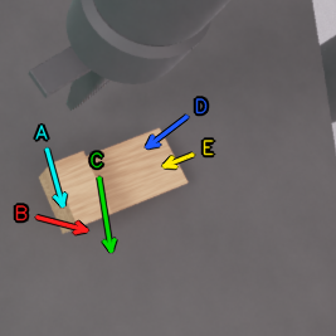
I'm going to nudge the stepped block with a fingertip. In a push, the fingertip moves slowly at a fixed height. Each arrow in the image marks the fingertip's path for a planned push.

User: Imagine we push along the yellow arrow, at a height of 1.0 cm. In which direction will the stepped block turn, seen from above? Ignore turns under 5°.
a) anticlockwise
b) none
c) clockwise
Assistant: b
